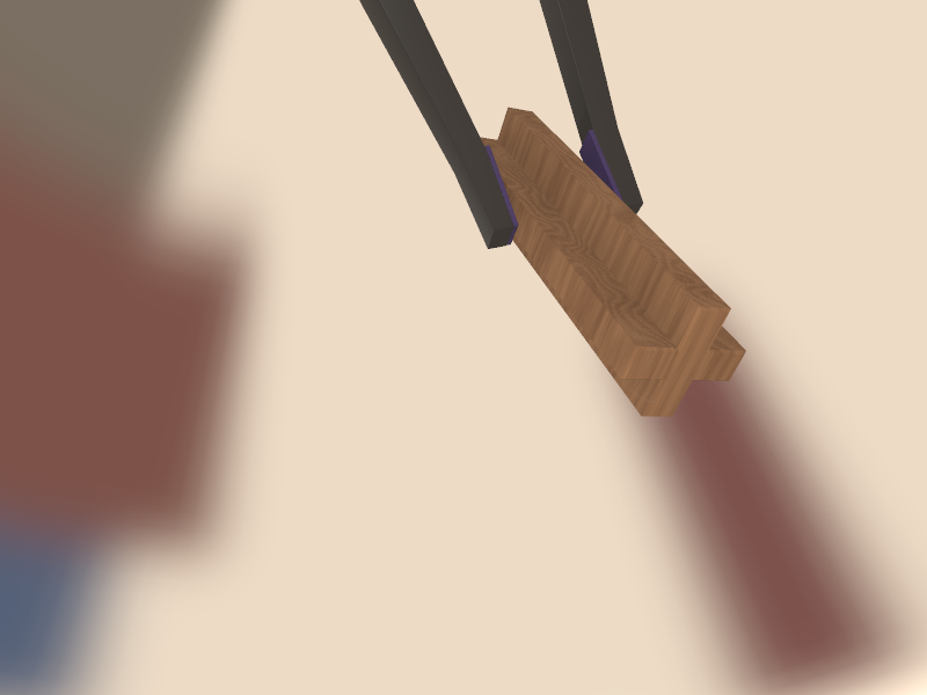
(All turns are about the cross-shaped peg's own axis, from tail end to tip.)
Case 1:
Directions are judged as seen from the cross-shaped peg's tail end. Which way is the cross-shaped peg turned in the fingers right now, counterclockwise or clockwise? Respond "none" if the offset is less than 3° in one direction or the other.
Counterclockwise
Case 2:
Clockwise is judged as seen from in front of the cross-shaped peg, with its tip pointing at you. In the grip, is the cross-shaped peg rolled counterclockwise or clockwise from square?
Clockwise
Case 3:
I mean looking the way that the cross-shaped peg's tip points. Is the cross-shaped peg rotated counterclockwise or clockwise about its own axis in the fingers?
Counterclockwise
